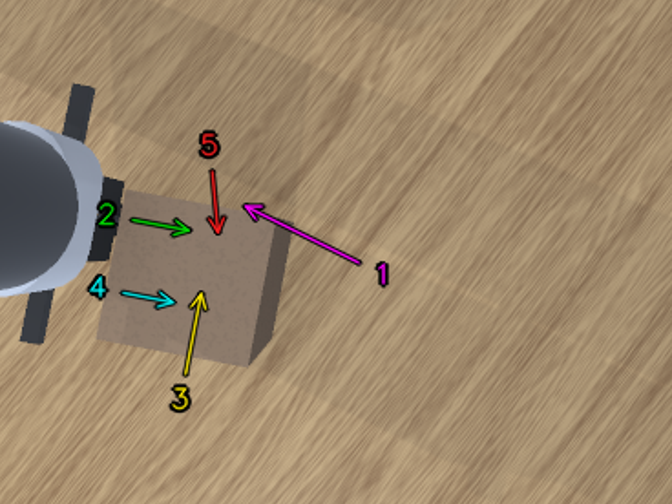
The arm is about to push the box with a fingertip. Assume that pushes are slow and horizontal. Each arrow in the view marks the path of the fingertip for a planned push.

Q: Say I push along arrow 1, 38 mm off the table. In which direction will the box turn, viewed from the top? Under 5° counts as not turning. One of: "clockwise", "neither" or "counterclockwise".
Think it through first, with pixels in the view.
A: The push goes from [359, 262] to [245, 206].
In the view, it goes mostly left.
The center of mass is at [207, 273]. Projected to the push's height, it's at [211, 272].
The push's line passes above the center of mass.
Pushing left, above the center of mass, turns it counterclockwise.
Answer: counterclockwise
